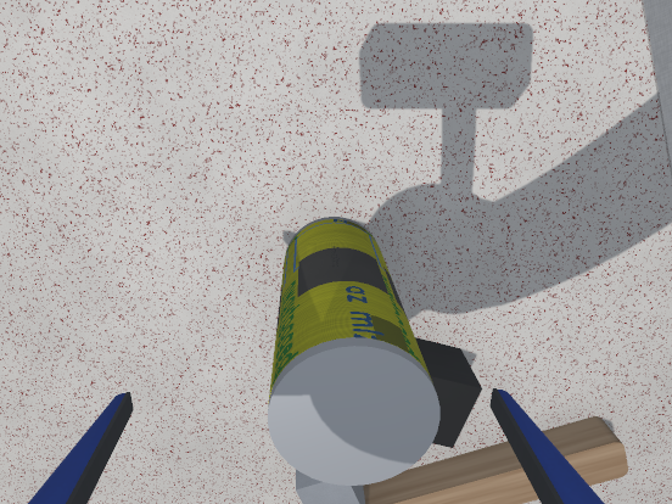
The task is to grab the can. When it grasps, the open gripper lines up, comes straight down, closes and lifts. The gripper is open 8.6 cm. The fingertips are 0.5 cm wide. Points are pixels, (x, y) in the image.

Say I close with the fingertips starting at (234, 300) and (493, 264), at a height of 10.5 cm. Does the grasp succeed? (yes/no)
no
